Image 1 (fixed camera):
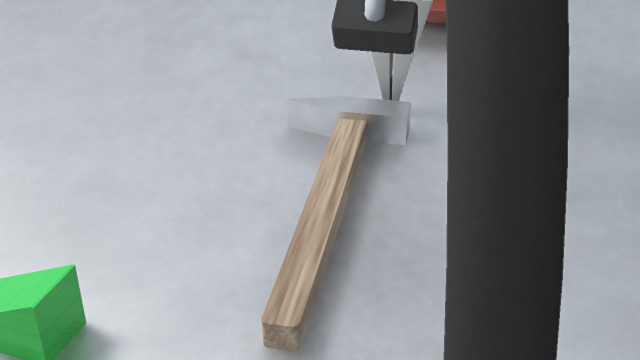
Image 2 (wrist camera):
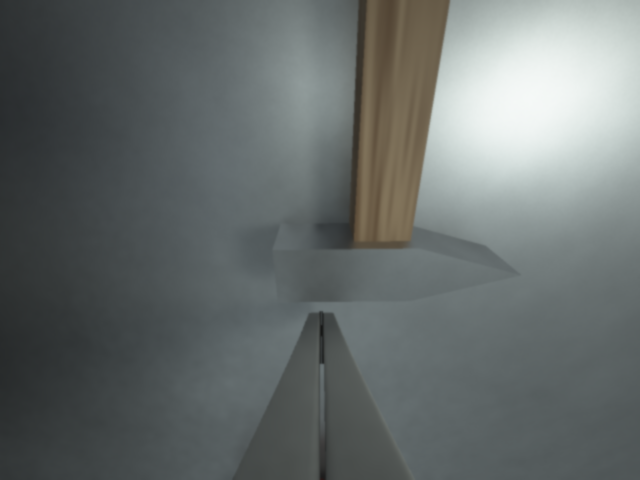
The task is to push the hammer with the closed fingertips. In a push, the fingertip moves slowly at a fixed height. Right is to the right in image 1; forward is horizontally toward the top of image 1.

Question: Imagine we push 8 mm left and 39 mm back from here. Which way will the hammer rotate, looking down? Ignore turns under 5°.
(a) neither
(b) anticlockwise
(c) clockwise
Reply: c
